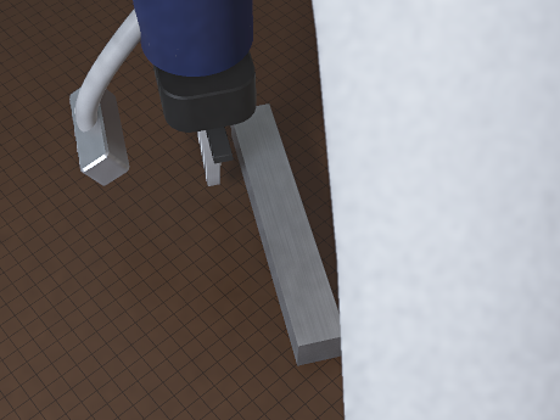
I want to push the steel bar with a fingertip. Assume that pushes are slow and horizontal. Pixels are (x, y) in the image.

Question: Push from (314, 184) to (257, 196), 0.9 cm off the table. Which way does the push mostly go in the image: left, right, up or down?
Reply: left

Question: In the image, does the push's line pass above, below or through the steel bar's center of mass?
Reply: Above it

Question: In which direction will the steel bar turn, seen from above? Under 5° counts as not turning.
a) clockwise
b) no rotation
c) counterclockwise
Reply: c
